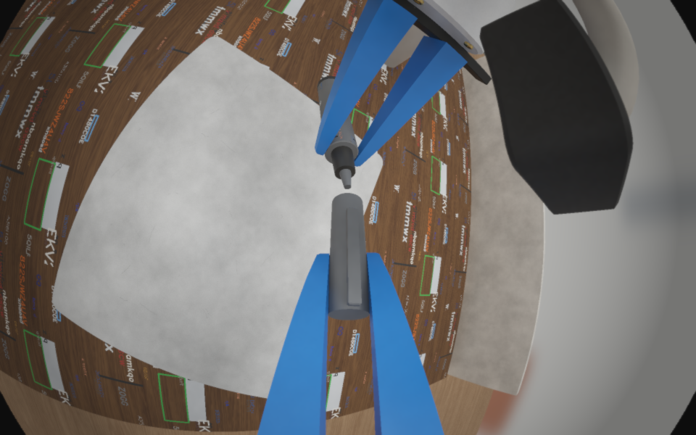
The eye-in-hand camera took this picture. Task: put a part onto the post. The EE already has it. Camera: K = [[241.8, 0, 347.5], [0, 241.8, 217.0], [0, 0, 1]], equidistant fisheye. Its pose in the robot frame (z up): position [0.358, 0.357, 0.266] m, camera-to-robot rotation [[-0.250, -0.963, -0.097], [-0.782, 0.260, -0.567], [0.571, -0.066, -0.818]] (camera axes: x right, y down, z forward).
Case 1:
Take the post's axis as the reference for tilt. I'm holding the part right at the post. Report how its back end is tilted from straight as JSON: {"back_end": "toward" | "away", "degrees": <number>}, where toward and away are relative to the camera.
{"back_end": "toward", "degrees": 9}

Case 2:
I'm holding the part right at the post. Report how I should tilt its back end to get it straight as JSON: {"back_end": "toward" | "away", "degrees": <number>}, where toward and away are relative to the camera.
{"back_end": "away", "degrees": 9}

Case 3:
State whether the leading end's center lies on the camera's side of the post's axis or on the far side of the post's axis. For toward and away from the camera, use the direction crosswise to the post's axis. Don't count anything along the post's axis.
far side
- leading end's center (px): [347, 203]

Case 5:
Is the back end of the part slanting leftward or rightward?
It slants leftward.

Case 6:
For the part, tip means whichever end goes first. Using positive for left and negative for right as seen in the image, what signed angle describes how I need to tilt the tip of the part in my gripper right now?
6°

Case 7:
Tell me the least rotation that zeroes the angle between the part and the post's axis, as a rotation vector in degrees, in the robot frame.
[3, -4, 10]

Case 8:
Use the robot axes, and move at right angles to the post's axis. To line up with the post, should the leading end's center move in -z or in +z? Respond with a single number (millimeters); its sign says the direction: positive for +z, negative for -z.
3
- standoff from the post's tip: 7 mm
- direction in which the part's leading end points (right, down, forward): [-0.01, -0.77, 0.63]
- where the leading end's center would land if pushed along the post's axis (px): [345, 191]

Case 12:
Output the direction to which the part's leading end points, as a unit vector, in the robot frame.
[0.69, -0.55, -0.47]
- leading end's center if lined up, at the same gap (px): [349, 198]

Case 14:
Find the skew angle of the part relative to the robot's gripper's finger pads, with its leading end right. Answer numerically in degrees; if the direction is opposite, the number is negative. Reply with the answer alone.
0
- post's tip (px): [347, 187]

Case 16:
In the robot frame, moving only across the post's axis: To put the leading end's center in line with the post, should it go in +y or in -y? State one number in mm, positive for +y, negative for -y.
0
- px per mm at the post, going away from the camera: 1.2
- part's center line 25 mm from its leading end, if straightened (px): [355, 248]
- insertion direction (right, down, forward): [-0.14, -0.85, 0.51]
